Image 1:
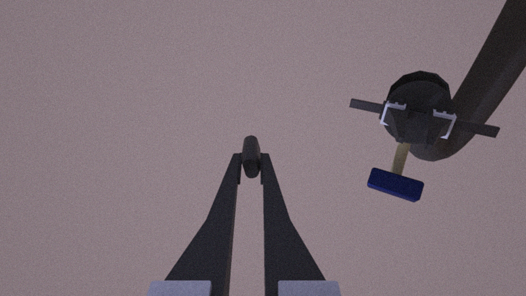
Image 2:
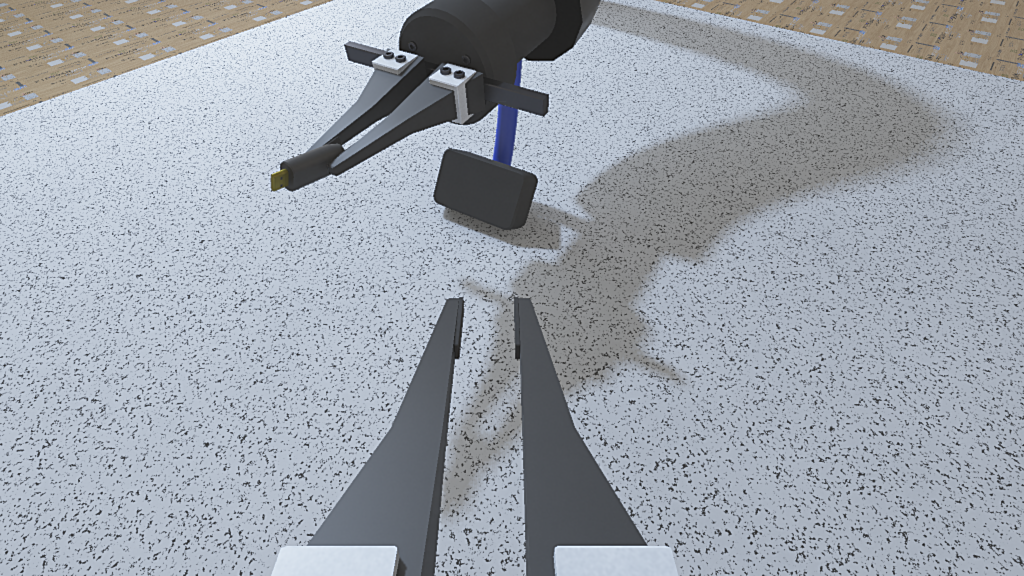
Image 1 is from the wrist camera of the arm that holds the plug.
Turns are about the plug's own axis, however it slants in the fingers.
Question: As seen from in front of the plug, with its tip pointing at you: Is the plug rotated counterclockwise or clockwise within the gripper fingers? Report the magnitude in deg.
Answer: clockwise, 15°
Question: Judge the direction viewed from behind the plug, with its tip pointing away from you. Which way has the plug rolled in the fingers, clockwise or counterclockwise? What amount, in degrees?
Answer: counterclockwise, 15°
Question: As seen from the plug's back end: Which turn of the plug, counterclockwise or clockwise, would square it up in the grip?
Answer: clockwise
